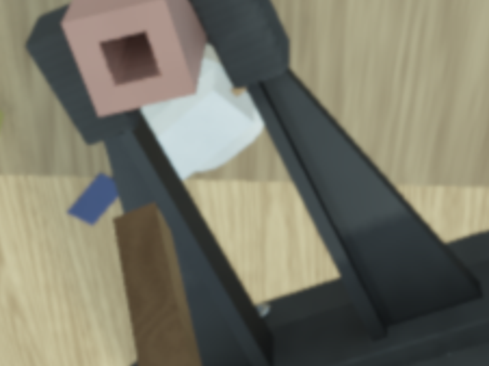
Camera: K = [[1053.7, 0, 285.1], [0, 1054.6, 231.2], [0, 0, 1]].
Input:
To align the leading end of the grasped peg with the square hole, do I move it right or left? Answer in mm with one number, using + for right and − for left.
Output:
-8.3
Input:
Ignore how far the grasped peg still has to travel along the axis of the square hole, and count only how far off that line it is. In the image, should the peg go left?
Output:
Yes
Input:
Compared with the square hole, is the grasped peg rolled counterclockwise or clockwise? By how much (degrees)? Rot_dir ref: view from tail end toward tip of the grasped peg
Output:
counterclockwise, 2.9 deg
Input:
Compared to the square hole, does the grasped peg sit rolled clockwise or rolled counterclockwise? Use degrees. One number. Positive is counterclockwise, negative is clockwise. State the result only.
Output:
2.9
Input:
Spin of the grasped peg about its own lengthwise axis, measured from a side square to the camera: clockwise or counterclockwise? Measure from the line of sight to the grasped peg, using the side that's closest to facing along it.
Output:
counterclockwise
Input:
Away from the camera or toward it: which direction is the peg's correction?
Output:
Toward the camera.
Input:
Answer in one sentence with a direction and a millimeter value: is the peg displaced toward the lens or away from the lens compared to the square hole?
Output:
It is displaced 22.8 mm away from the lens.
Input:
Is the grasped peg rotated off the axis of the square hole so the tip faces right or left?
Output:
left
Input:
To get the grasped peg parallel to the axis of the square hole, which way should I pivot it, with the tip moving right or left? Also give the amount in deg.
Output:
right, 16.6 deg
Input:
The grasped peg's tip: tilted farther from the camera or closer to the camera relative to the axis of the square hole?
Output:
closer
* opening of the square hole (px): (130, 59)
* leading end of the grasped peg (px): (141, 225)
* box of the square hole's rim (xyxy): [98, 31, 161, 86]
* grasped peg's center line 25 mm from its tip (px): (165, 343)
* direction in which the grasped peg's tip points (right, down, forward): [-0.23, -0.68, 0.70]
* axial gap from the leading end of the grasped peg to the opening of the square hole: 9.1 mm
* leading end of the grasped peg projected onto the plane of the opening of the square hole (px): (148, 194)
